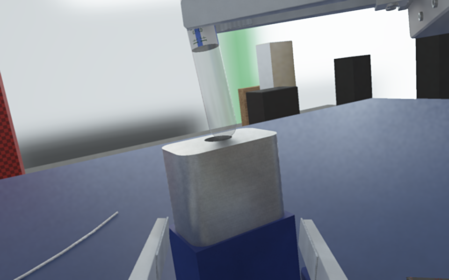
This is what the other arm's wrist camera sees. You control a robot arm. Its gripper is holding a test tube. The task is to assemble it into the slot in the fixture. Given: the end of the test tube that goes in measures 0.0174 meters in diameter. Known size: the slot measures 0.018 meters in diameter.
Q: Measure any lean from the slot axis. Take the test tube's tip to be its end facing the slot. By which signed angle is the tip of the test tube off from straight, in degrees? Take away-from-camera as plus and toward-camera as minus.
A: -9°
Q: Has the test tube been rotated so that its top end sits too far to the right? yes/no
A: no
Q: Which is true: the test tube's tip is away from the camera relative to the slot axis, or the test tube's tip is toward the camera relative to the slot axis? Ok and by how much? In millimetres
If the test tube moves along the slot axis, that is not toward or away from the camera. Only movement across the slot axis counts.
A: Unclear from this view: somewhere between 13 mm toward and 1 mm away. A closer look or another angle would help.
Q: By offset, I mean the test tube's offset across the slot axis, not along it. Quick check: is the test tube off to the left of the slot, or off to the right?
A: It's off to the right.
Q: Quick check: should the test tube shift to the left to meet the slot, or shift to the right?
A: It should shift to the left.
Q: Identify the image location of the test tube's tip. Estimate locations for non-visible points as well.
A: (225, 138)
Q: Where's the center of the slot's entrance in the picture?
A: (218, 138)
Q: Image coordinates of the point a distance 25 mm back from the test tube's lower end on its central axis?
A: (216, 99)
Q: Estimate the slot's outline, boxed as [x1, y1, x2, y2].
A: [204, 135, 232, 141]
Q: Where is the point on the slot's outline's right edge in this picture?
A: (232, 136)
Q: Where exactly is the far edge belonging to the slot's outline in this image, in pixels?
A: (217, 135)
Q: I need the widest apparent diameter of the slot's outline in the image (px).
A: 28
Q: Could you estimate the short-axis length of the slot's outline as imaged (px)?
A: 5
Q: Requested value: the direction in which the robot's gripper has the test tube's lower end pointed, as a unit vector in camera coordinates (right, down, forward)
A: [0.22, 0.97, 0.04]
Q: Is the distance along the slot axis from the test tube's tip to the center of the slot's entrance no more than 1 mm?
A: Yes
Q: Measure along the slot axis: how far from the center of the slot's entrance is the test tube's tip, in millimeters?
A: 0 mm
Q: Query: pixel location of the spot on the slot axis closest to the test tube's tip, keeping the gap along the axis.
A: (218, 137)
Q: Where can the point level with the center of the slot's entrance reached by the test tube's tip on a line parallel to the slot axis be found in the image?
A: (225, 139)
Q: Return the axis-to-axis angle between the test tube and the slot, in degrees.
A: 10
